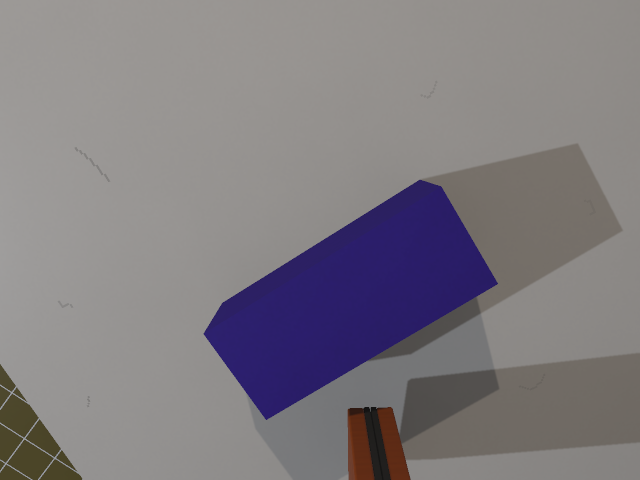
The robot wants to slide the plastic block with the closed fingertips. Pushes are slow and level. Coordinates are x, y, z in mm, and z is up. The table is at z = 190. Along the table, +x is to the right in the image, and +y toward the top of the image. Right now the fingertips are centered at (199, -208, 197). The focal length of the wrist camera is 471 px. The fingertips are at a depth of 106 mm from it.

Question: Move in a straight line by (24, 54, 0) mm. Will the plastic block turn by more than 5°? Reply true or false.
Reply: true

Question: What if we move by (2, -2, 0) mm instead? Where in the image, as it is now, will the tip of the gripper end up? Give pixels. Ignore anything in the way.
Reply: (377, 452)
